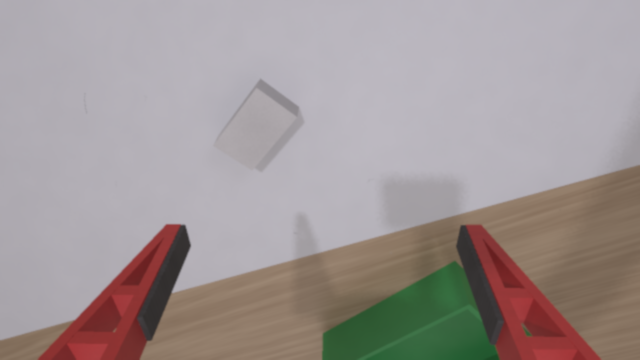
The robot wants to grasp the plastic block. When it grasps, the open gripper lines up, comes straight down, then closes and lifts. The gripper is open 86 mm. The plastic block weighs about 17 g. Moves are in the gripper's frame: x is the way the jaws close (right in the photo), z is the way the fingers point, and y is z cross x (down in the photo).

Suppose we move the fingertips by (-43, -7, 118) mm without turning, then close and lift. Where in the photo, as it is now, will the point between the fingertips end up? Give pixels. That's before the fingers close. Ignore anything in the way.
(248, 81)

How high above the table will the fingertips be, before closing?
10 mm

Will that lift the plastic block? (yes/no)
no

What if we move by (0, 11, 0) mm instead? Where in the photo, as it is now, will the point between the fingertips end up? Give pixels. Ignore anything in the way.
(322, 259)

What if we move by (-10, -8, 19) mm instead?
(292, 181)
